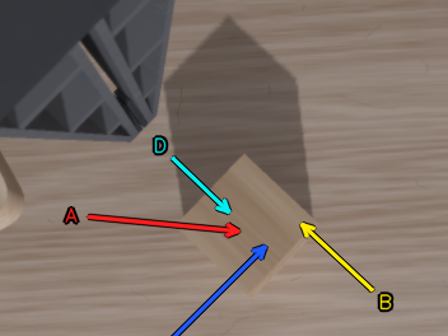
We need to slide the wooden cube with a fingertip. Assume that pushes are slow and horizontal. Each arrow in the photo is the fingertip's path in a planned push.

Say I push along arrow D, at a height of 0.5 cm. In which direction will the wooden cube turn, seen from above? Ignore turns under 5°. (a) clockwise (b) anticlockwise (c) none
c
